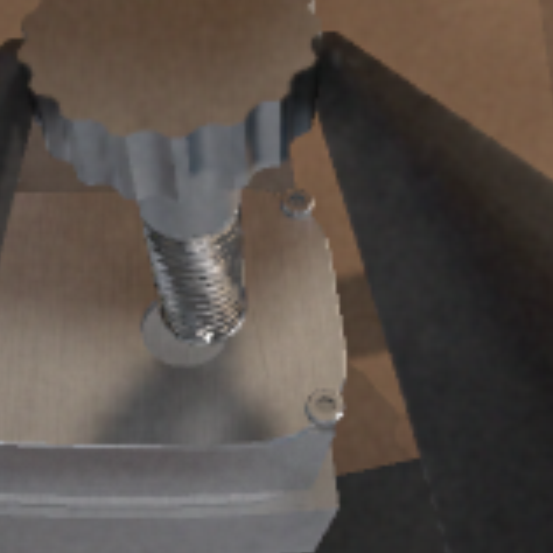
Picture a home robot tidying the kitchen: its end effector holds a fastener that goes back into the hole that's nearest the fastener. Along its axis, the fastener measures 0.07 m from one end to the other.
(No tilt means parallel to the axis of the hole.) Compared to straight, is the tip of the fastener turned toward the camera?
Yes
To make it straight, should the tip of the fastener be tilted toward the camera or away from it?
The tip should be tilted 2° away from the camera.
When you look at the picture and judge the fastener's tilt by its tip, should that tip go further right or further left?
The tip should go further left.
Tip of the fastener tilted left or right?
Right
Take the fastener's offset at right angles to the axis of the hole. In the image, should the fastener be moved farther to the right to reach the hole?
No
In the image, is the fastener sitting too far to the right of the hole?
Yes
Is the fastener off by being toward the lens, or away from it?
Away from the lens, 1.5 mm.
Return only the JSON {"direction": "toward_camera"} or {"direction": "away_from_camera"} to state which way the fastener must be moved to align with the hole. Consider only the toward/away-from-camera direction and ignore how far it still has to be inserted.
{"direction": "toward_camera"}
